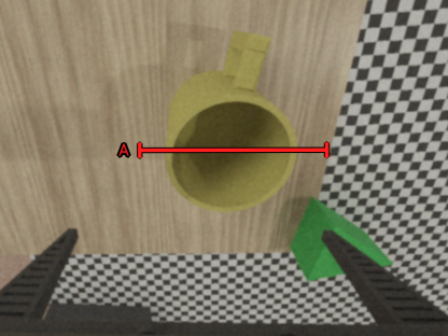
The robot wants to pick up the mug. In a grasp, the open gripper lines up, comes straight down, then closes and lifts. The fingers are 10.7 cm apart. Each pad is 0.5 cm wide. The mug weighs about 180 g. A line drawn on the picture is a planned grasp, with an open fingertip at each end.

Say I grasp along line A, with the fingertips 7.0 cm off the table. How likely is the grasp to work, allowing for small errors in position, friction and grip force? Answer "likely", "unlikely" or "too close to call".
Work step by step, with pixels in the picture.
Open fingertips: (139, 150) and (326, 149)
Way in: clear.
The fingers overlap it by 0.7 cm from their tips.
Width at the pads: 7.1 cm
Once gripped, the pads press on it about 5° from head-on.
Weight: about 180 g
Center of mass: (221, 123), 0.3 cm horizontally from the middle of where it's gripped
The pads can hold that.
Answer: likely
